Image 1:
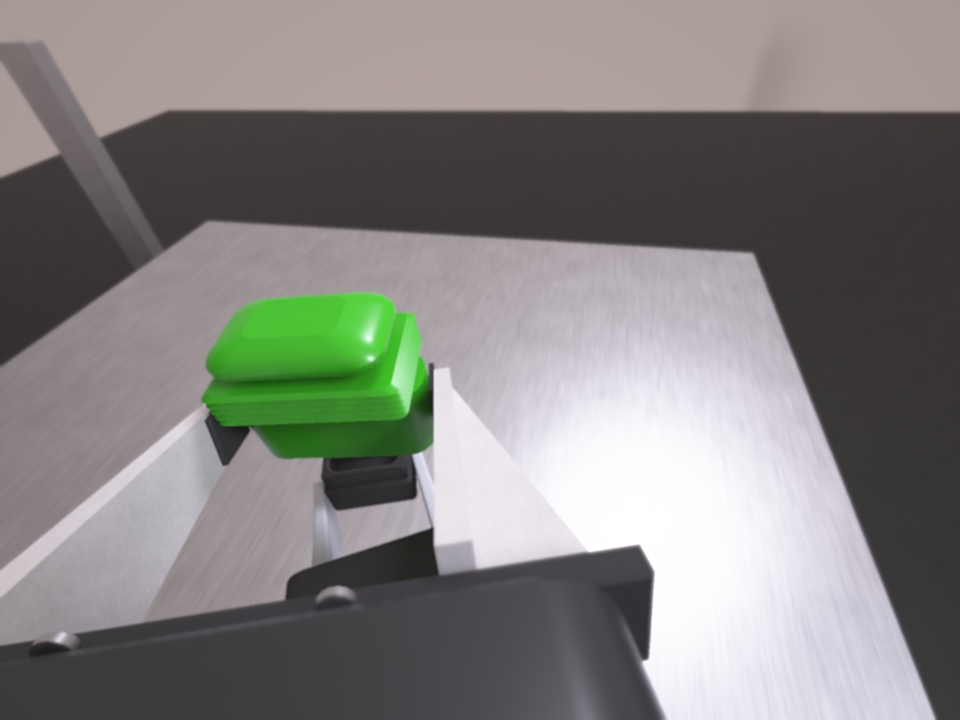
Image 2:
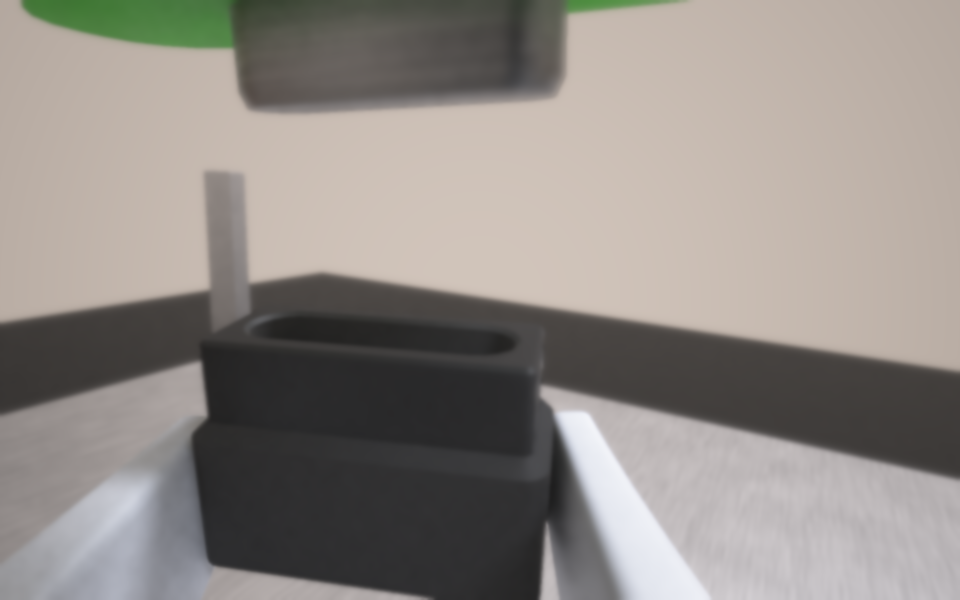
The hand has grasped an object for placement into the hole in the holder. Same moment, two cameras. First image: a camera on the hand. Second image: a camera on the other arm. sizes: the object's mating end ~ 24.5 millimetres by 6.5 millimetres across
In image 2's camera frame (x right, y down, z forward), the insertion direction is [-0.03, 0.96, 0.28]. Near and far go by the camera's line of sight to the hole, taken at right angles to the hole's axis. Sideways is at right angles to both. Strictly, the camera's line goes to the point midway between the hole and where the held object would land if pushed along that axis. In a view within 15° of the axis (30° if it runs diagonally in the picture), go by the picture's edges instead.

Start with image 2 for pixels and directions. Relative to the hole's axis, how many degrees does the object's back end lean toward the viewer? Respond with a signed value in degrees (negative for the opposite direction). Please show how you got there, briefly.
If it were straight, the object would be seen about 93° from end-on
It's seen about 96° from end-on
Its back end leans 96 - 93 = 3° away from the viewer, so its tip points toward the viewer
Answer: -3
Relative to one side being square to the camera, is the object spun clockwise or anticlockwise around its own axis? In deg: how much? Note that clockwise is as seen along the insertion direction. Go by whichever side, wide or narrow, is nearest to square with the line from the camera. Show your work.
Across its tip, its midline runs from (260, 112) to (553, 94)
Square to the camera, that would run from (222, 104) to (550, 103)
So it's rolled about 27° clockwise
Answer: 27° clockwise
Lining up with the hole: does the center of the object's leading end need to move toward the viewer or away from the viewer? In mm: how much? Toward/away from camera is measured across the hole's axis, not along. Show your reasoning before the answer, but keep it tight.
Image 2: tip at (393, 104), hole at (381, 331)
Image 1: tip at (359, 444), hole at (362, 458)
Let g be the gap along the axis, d the offset away from image 2's camera, and s the offset to the right in image 2
s ≈ 1.3 mm
In image 2 it looks 16.1 mm out along the axis: 0.94 g + 0.33 d = 16.1
In image 1 it looks 4.6 mm out along the axis: 0.57 g + 0.82 d - 0.05 s = 4.6
Solving: g = 20.0 mm, d = -8.2 mm
Answer: 8.2 mm away
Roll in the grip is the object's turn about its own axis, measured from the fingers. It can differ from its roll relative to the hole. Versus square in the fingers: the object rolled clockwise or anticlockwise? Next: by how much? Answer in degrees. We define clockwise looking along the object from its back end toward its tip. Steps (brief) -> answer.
Across its tip, its midline runs from (260, 112) to (553, 94)
Square in the fingers, that would run from (243, 109) to (556, 97)
So it's rolled about 10° clockwise
Answer: 10° clockwise
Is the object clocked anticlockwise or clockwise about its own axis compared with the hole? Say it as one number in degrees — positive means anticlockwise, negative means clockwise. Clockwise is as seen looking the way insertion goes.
-10
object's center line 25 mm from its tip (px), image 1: (334, 395)
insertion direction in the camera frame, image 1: [0.05, 0.68, 0.73]
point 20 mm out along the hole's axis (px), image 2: (375, 107)
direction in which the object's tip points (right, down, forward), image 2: [0.02, 0.97, 0.23]
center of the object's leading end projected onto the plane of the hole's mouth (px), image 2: (397, 364)
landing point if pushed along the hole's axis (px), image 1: (373, 474)
